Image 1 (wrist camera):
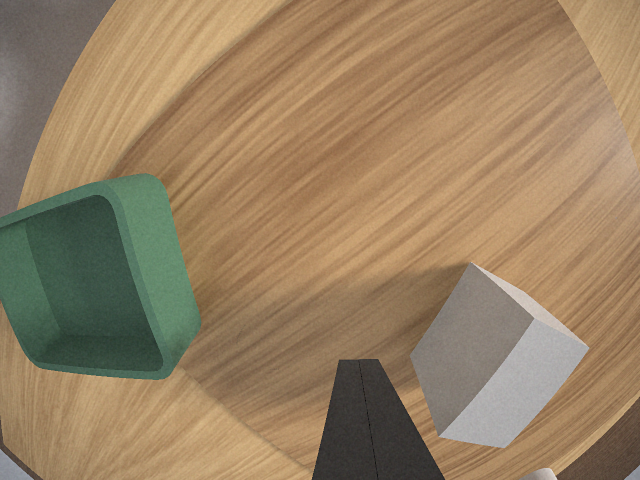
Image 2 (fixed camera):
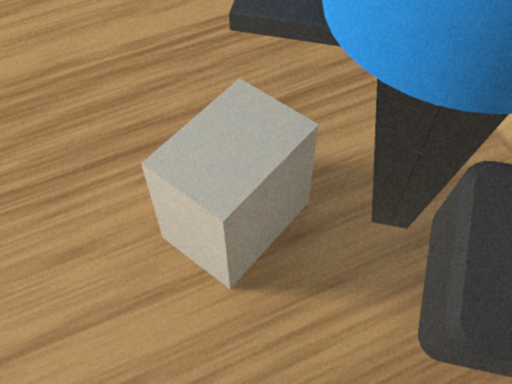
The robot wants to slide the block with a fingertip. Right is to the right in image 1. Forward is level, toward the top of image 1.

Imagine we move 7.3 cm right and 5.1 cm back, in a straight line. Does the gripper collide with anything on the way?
Yes.

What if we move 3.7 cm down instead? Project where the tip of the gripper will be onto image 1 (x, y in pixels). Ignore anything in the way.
(351, 311)

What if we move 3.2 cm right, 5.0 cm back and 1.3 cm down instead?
(417, 425)

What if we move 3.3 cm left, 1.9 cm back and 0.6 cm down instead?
(268, 388)

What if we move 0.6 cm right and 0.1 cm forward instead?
(375, 360)
